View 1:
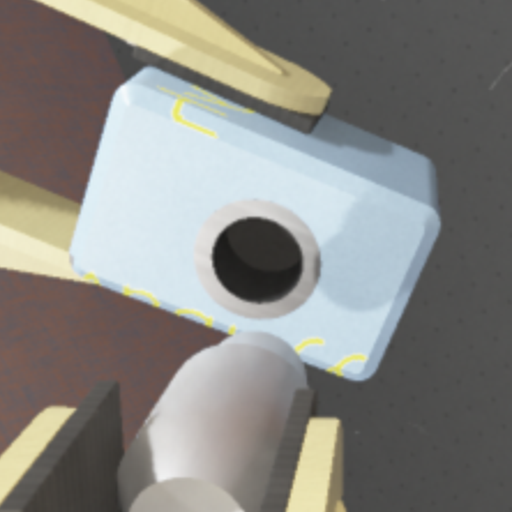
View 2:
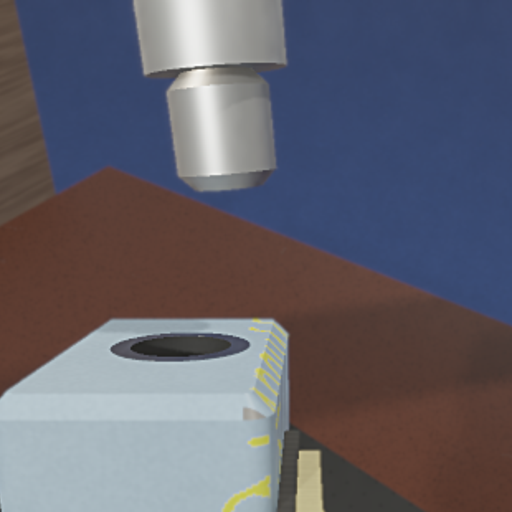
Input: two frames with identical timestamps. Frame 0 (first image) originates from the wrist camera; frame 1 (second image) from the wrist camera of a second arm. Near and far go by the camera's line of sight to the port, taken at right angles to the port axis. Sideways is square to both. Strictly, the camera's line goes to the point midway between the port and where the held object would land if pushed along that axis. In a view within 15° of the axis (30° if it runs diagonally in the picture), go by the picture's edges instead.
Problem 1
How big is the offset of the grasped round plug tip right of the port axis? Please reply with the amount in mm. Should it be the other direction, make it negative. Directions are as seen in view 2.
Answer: 7.5
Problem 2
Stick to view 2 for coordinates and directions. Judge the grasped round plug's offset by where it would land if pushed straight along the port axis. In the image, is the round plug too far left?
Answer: No
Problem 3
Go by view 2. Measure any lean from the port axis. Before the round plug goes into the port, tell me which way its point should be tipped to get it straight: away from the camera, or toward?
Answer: Toward
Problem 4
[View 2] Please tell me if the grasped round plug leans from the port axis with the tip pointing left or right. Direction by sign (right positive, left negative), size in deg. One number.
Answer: 4.7
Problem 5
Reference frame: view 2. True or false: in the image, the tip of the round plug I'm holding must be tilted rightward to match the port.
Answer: False
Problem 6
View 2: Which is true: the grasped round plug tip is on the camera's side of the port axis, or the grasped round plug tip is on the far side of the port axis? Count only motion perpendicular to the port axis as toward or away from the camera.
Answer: far side
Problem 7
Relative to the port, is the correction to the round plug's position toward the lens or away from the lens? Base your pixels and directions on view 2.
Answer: Toward the lens
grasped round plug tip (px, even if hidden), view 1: (259, 372)
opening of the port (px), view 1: (257, 261)
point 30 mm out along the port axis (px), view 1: (225, 345)
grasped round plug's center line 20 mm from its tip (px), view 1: (232, 433)
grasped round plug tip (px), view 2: (229, 187)
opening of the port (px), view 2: (181, 346)
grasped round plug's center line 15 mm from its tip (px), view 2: (215, 62)
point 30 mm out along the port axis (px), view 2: (166, 105)
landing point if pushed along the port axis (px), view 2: (234, 338)
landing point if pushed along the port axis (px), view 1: (277, 313)
